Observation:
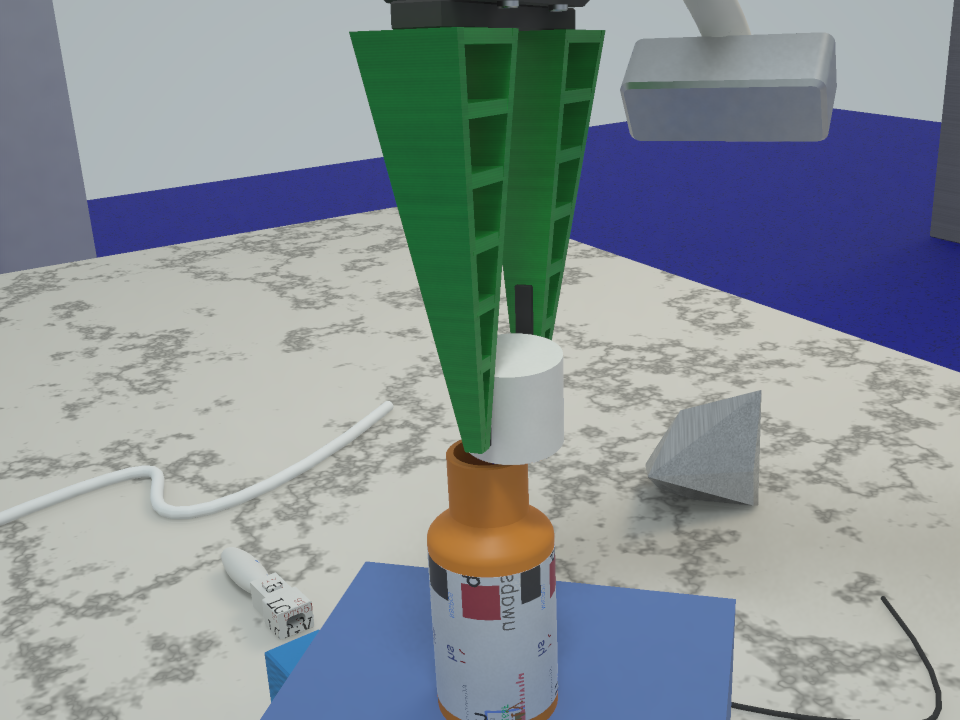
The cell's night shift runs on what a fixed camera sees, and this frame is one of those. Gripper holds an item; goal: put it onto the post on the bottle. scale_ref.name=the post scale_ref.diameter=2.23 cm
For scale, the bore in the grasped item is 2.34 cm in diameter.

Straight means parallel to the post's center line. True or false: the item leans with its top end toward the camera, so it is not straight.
True
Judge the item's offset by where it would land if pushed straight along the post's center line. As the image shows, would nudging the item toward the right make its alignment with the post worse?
Yes
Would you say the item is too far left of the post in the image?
No
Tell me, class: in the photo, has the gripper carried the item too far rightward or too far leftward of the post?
It has carried it too far rightward.
